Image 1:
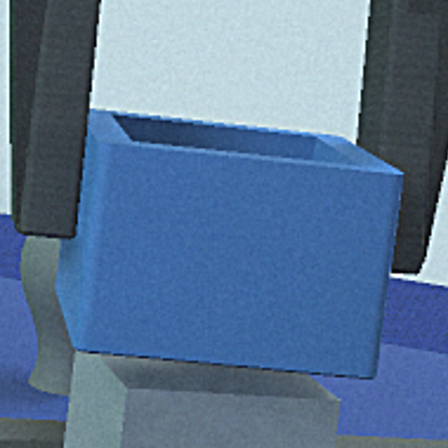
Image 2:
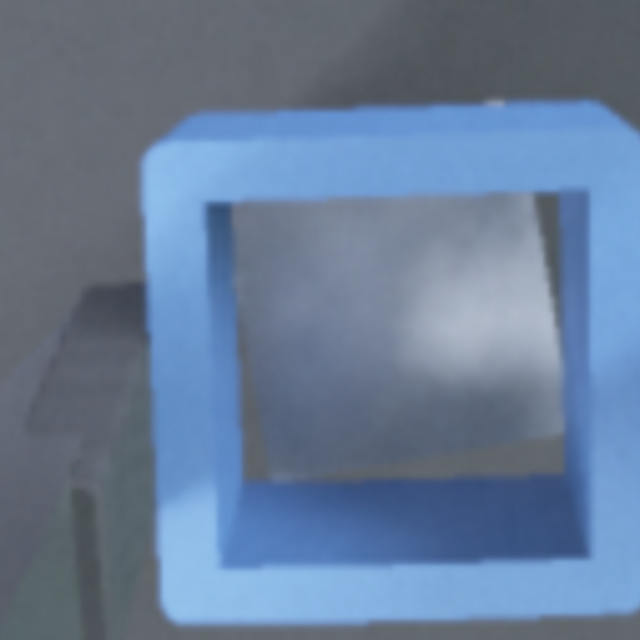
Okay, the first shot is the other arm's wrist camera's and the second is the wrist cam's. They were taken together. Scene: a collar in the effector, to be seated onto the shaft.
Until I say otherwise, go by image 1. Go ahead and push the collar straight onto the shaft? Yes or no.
No. Turn the collar 8° counterclockwise, as seen from its back end. Then push it straight on.

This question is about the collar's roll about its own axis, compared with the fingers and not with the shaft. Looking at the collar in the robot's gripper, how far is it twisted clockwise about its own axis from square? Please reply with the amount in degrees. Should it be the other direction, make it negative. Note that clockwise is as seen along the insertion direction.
0
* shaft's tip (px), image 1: [203, 365]
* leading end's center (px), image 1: [205, 331]
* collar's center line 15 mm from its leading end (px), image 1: [222, 199]
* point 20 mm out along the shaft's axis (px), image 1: [225, 189]
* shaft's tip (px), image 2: [395, 311]
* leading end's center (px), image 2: [399, 321]
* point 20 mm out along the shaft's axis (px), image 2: [396, 364]
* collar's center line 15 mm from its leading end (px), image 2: [400, 362]
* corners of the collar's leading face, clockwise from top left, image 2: [177, 114], [609, 100], [613, 519], [194, 530]
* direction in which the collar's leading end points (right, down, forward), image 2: [0.09, -0.06, 0.99]
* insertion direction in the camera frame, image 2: [0.09, -0.06, 0.99]
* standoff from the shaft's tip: 3.9 mm
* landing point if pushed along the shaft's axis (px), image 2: [399, 312]
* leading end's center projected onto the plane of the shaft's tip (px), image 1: [201, 364]

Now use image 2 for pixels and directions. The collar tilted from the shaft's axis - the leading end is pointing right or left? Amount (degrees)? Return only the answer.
0°

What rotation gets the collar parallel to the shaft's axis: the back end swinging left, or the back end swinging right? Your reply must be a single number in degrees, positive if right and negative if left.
0
